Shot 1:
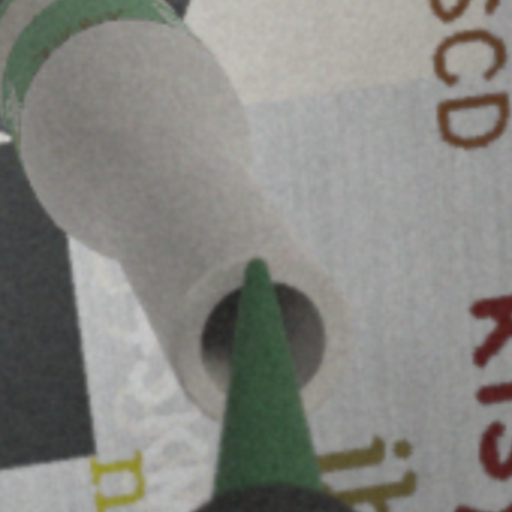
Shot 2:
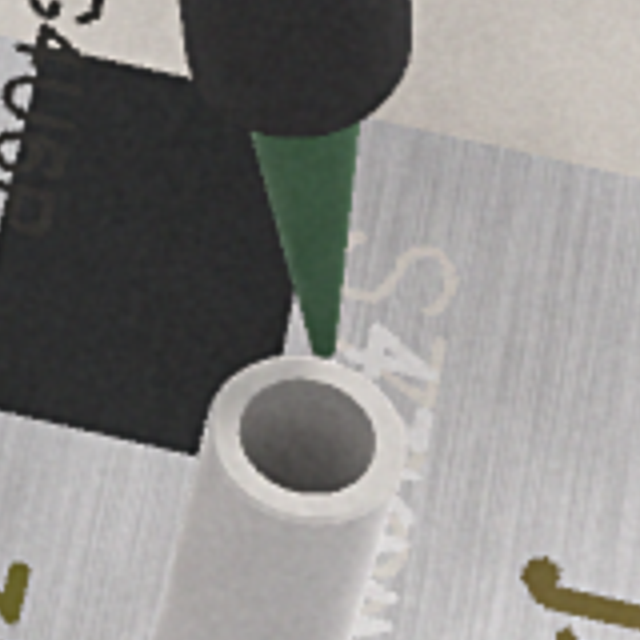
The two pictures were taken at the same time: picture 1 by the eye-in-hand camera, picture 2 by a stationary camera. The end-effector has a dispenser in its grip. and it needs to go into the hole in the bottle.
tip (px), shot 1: [256, 268]
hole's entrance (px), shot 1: [263, 343]
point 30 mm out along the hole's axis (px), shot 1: [347, 477]
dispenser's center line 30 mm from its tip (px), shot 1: [267, 481]
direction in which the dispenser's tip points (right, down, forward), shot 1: [0.02, -0.57, 0.82]
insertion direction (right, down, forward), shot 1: [-0.12, -0.40, 0.91]
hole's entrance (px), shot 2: [307, 436]
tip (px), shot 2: [323, 348]
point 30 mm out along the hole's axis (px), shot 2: [382, 173]
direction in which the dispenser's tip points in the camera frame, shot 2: [0.16, 0.48, 0.86]
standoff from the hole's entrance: 2 mm
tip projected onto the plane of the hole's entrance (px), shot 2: [319, 362]
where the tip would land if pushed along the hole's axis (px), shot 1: [252, 262]
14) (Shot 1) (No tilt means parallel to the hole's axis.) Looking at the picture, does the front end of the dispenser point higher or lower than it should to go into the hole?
higher
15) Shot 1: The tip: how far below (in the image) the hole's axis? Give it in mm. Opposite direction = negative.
-6
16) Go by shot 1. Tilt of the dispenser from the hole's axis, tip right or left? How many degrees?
right, 8°
